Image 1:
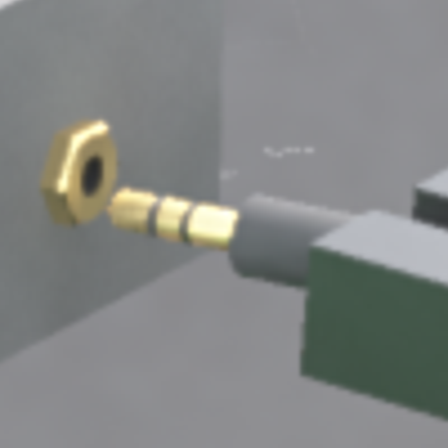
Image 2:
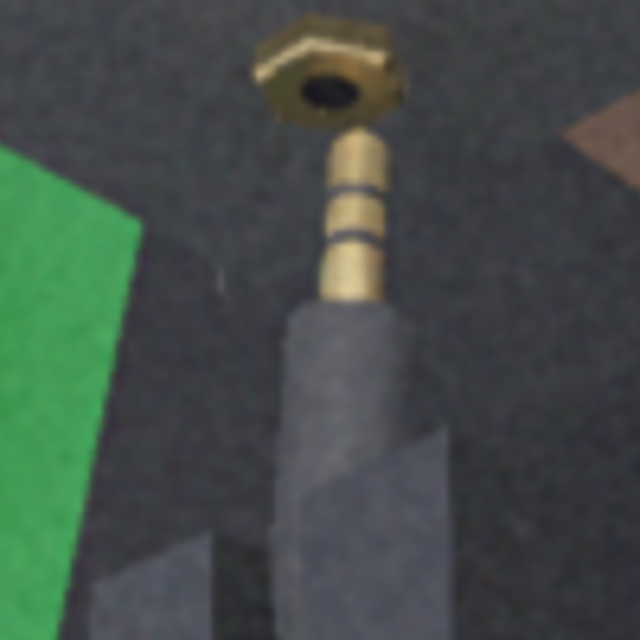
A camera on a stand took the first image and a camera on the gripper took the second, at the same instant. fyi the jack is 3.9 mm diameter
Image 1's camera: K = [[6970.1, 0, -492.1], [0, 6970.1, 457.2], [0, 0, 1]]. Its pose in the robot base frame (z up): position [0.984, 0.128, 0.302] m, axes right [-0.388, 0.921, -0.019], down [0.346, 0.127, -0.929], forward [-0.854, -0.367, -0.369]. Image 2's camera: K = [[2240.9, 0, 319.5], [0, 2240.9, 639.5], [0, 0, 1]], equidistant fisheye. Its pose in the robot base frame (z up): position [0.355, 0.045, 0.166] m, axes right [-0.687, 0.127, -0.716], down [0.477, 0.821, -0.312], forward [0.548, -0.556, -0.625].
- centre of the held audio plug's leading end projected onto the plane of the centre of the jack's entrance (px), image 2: (361, 110)
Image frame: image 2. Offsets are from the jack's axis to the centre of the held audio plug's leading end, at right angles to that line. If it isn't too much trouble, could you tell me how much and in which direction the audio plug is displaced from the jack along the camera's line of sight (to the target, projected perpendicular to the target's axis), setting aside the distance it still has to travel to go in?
2 mm away from the camera
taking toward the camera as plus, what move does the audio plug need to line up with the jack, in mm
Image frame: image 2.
+2 mm
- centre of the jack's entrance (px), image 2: (330, 91)
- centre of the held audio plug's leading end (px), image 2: (359, 144)
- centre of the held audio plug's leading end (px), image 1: (117, 208)
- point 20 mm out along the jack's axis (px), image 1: (280, 217)
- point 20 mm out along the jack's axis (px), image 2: (314, 364)
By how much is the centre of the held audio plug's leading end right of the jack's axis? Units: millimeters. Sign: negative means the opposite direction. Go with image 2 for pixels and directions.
2
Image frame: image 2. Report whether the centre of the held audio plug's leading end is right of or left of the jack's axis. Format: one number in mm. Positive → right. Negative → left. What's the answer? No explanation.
2
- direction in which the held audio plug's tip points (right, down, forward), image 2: [0.05, -0.91, 0.42]
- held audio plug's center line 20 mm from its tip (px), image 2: (345, 418)
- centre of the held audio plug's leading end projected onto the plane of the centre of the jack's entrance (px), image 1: (92, 203)
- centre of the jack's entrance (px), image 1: (91, 176)
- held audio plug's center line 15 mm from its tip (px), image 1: (259, 237)
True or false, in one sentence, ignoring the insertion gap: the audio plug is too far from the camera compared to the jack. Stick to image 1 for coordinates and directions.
True, it is too far from the camera.
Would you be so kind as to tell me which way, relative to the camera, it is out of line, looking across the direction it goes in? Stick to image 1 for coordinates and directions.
Away from the camera
